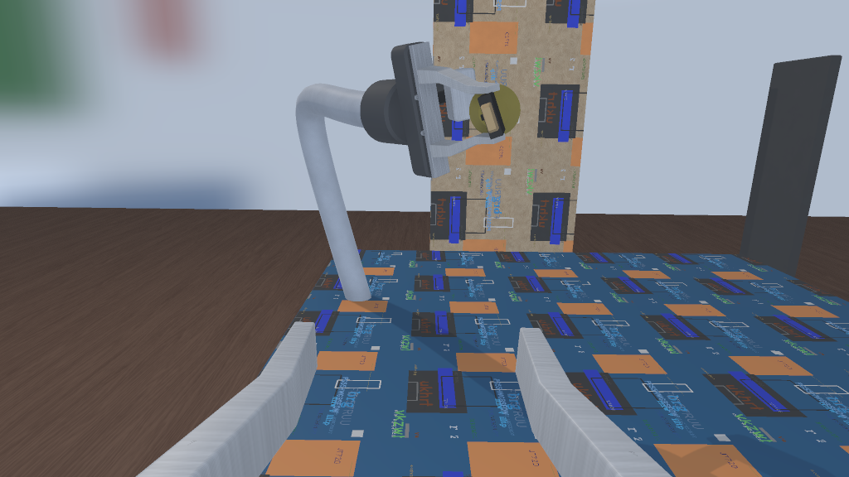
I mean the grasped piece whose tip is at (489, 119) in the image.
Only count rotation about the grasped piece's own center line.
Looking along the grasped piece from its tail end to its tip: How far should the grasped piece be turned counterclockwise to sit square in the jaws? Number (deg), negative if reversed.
+11.3
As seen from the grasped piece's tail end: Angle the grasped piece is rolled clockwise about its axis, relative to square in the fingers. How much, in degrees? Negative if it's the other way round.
+11.3
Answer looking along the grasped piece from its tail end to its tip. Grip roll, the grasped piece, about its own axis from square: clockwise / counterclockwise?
Clockwise
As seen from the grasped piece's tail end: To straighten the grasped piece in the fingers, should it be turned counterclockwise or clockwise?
Counterclockwise
